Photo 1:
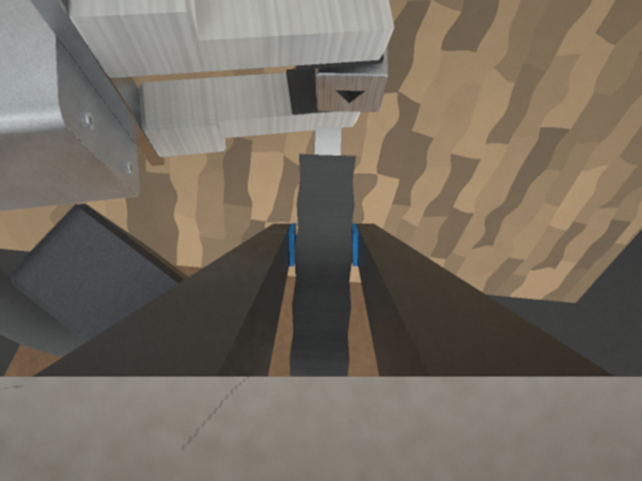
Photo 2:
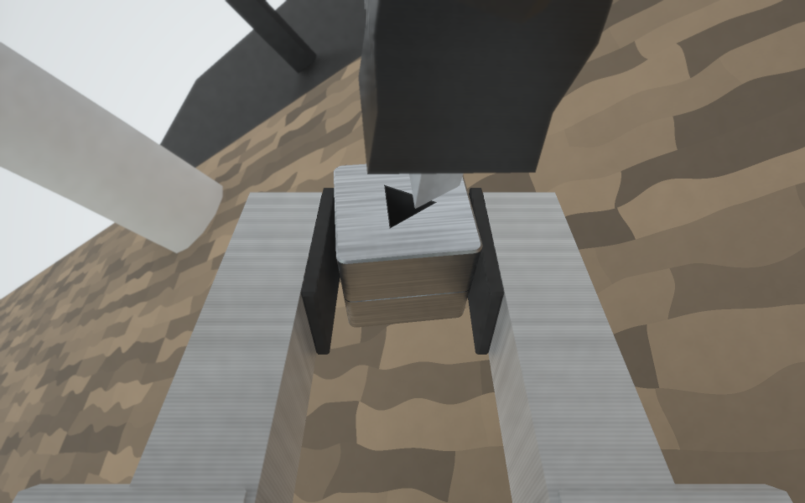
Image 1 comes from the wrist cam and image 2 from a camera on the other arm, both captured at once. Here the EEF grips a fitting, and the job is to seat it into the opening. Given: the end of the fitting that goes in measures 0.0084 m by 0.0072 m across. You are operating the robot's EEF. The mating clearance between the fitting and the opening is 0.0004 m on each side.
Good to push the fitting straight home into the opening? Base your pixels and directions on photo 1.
No. Tilt the fitting's back end 4° to the near side, pivoting on its tip. Move the fitting 7.0 mm right and 2.2 mm to the near side. Then push it straight in.
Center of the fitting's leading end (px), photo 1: (328, 129)
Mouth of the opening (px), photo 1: (350, 95)
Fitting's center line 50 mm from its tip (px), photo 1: (322, 279)
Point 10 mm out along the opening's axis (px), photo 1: (349, 123)
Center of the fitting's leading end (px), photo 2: (427, 187)
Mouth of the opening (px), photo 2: (403, 204)
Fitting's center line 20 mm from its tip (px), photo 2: (454, 59)
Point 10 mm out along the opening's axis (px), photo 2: (404, 162)
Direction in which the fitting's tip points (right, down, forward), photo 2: [-0.10, 0.57, 0.82]
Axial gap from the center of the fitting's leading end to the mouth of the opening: 11.3 mm
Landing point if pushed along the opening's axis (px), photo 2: (422, 234)
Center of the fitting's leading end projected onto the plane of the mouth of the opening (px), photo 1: (329, 98)
